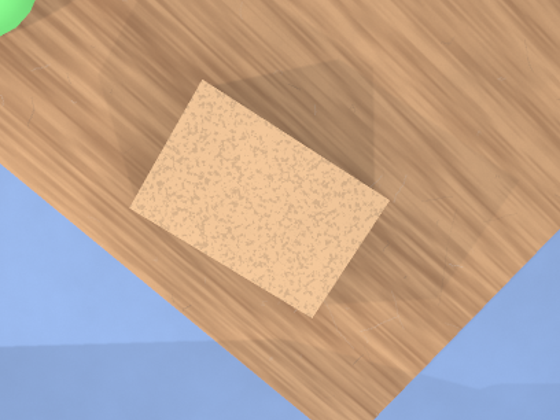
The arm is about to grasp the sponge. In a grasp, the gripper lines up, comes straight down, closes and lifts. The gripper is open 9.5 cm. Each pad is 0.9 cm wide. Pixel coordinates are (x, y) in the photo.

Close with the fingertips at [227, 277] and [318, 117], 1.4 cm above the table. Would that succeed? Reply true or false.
true
